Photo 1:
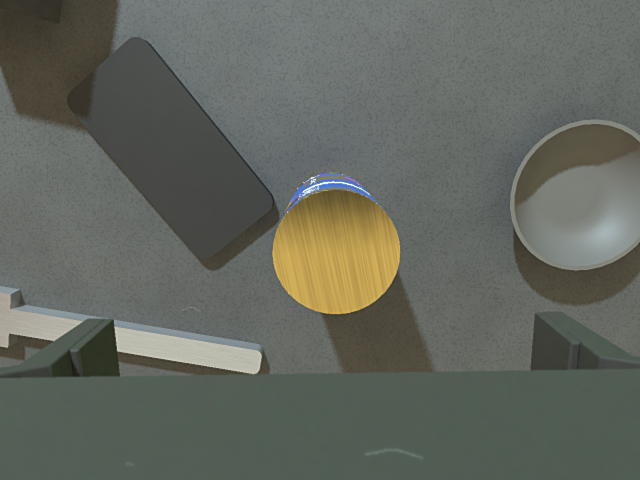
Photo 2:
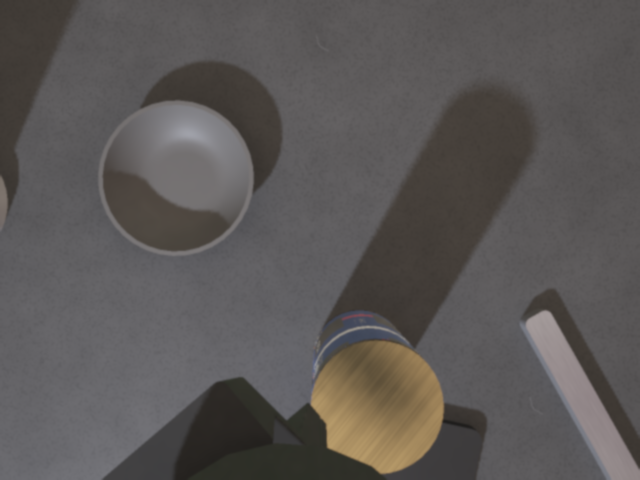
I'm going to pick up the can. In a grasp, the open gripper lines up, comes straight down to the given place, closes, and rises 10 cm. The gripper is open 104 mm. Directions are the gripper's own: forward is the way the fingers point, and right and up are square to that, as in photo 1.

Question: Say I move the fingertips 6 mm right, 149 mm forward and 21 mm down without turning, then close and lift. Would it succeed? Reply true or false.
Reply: true

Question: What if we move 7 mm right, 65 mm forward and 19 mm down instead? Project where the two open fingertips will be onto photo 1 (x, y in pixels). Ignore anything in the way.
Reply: [209, 325] and [475, 321]

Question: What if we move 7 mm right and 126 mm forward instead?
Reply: [234, 244] and [439, 241]

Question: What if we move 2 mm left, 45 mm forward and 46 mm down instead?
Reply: [175, 417] and [462, 413]

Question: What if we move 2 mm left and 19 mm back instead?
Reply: [73, 392] and [558, 385]

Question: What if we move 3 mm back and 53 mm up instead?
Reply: [88, 141] and [554, 133]

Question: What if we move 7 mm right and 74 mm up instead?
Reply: [114, 41] and [587, 32]

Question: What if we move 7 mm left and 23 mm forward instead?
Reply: [128, 320] and [476, 315]
